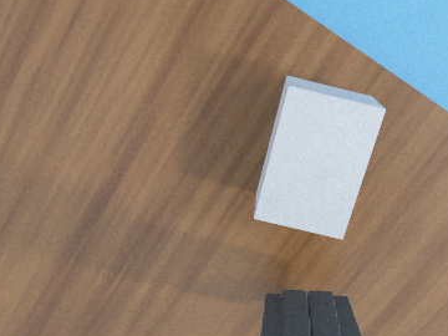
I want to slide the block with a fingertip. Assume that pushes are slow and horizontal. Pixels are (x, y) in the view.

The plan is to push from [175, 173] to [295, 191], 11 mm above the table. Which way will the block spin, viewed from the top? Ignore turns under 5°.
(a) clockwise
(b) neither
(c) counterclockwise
c
